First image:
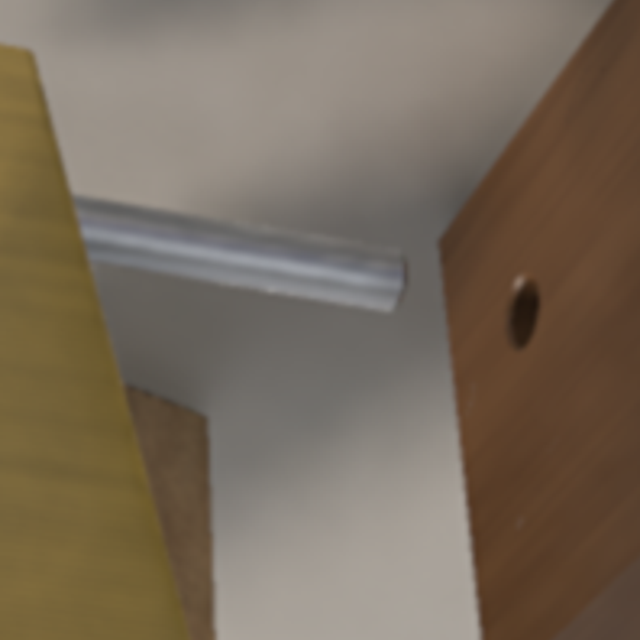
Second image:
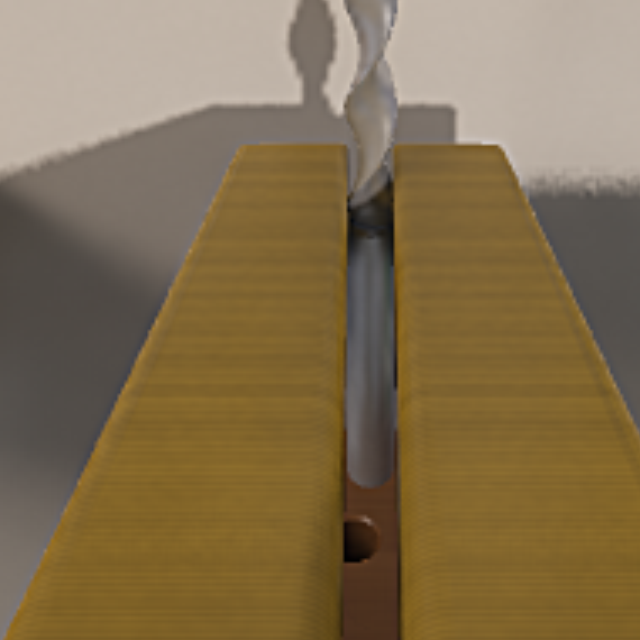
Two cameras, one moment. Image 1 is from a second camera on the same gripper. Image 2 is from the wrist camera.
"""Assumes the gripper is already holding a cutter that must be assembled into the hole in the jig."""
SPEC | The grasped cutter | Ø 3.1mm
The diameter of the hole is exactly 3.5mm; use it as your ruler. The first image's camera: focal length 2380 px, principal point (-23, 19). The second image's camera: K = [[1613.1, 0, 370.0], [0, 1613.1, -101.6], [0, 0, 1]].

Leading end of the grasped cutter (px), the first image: (397, 280)
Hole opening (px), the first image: (522, 311)
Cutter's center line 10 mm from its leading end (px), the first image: (202, 247)
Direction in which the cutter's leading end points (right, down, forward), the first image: [0.97, 0.18, 0.17]
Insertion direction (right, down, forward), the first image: [0.97, 0.18, 0.17]
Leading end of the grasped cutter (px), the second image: (370, 471)
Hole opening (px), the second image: (353, 538)
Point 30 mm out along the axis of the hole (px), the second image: (351, 208)
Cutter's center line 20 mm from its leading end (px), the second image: (370, 247)
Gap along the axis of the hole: 7.1 mm
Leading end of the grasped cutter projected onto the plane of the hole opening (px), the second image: (370, 541)
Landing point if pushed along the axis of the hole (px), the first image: (532, 303)

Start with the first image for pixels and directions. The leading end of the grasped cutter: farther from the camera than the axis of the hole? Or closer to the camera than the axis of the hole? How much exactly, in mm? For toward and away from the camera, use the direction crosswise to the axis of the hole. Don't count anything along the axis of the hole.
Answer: 1.1 mm closer

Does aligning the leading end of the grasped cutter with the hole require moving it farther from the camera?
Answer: Yes

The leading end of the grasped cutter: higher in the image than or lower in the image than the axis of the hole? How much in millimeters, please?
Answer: 0.5 mm higher

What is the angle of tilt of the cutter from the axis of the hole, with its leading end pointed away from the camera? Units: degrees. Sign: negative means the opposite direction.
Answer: 0

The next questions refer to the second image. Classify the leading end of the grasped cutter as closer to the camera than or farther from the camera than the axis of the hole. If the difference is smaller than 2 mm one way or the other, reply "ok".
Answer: ok

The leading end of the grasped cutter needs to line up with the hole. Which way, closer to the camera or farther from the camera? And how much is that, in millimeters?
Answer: 0.2 mm farther

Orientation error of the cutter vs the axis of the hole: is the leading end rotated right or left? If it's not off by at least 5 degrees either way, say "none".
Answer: none
